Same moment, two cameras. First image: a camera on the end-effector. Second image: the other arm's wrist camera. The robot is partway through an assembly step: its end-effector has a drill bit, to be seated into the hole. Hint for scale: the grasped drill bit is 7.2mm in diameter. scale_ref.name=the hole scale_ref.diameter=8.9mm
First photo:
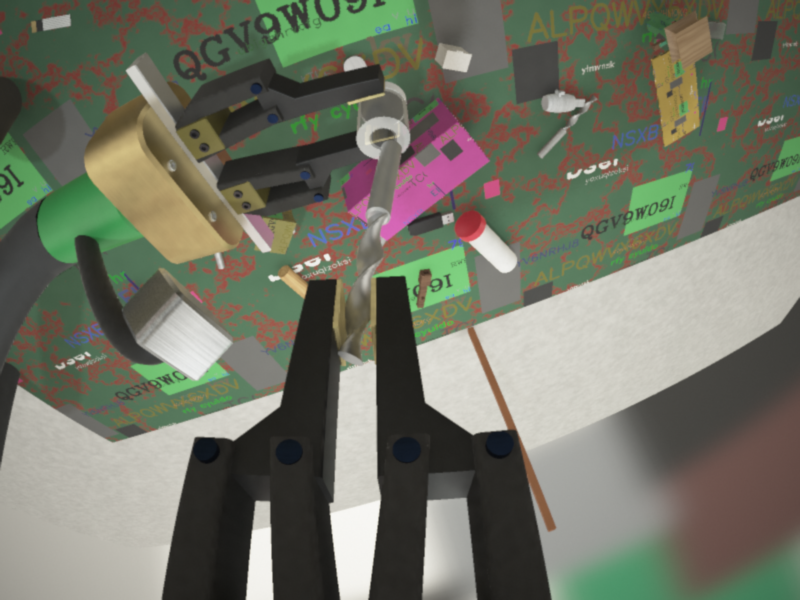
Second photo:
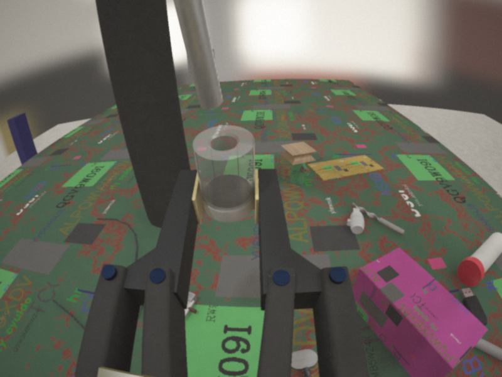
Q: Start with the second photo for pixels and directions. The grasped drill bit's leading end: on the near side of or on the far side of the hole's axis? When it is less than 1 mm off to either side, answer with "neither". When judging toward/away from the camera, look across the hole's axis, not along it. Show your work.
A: The second photo: leading end at (211, 104), hole at (223, 141)
The first photo: leading end at (391, 147), hole at (383, 138)
Let g be the gap along the axis, d the offset away from the second photo's camera, and s the offset to the right in the second photo
s ≈ -2.6 mm
In the second photo it looks 11.9 mm out along the axis: 0.83 g + 0.56 d + 0.01 s = 11.9
In the first photo it looks 2.9 mm across the axis (right is positive): 0.91 d + 0.41 s = 2.9
Solving: g = 11.4 mm, d = 4.4 mm
Answer: Far side
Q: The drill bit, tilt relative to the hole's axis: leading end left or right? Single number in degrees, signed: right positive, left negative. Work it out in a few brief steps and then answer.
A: Leading end at (211, 104)
30 mm back along its center line: (190, 11)
If it were straight, that would be at (203, 7)
The difference has a component of 13.0 px left
At about 3.85 px/mm, that's 13.0 / 3.85 = 3.4 mm
Its rear end leans asin(3.4 / 30) = 7° that way, so its leading end points right
Answer: +7
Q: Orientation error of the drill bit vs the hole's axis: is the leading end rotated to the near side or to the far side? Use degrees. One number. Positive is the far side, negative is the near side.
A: +6
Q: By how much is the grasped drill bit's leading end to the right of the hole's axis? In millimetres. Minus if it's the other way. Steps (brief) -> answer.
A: Leading end at (211, 104), hole at (223, 141)
Gap along the axis ≈ 11.4 mm
Pushed straight in, it lands at (215, 134)
Its miss has a component of 7.9 px left
Scale that way ≈ 3.05 px/mm
Offset = 7.9 / 3.05 = 2.6 mm
Answer: -2.6
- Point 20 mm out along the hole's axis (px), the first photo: (384, 172)
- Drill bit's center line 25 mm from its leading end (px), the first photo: (382, 190)
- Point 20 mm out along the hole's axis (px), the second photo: (218, 83)
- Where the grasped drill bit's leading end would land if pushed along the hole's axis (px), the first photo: (390, 129)
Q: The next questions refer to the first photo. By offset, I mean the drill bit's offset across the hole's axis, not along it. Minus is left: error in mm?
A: 3.0 mm
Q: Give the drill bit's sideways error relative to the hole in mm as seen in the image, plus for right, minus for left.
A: +3.0 mm
